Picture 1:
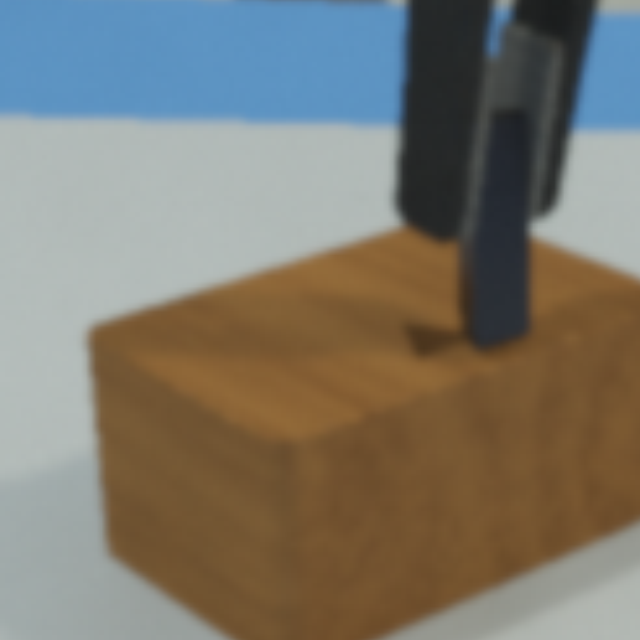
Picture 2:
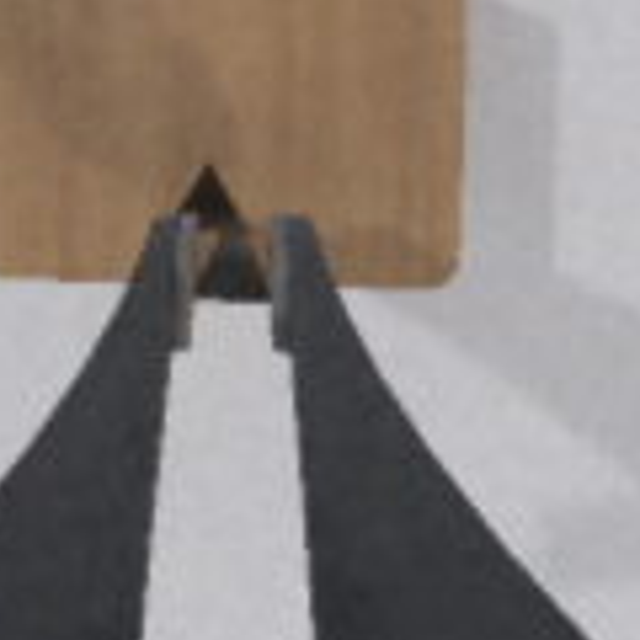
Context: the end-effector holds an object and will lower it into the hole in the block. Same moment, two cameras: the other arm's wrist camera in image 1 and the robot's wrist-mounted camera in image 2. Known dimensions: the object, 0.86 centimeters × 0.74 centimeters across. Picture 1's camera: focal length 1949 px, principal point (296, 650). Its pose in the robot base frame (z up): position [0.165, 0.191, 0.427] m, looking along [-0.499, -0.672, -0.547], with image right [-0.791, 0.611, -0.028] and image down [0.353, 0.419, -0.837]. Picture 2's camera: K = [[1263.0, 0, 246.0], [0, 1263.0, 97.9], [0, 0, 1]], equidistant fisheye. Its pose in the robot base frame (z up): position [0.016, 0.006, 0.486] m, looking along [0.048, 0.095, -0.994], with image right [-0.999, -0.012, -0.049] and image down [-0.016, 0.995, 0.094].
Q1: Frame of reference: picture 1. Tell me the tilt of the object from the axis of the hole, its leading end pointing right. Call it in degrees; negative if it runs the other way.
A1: +2
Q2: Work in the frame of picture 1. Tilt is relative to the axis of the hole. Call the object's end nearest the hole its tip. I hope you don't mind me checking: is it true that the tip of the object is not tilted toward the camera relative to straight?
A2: No
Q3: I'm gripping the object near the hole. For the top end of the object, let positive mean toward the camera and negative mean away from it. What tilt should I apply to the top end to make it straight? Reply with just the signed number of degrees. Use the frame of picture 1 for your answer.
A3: 7
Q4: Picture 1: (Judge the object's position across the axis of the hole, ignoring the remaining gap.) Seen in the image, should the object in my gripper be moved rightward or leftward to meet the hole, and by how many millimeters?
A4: Leftward, 6.0 mm
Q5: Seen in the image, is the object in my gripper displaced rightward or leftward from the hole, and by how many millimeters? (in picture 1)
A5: Rightward, 6.0 mm
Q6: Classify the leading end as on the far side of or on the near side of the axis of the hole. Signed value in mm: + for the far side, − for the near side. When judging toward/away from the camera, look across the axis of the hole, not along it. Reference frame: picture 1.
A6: -2.2
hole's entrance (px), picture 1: (435, 338)
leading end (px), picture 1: (488, 341)
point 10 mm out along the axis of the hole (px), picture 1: (436, 256)
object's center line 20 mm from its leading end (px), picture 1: (485, 166)
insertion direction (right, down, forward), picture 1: [0.03, 0.84, 0.55]
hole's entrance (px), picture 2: (208, 208)
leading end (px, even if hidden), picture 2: (232, 255)
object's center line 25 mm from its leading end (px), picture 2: (232, 278)
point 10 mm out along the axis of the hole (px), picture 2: (201, 224)
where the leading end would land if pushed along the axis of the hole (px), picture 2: (232, 253)
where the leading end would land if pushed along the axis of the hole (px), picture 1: (488, 346)
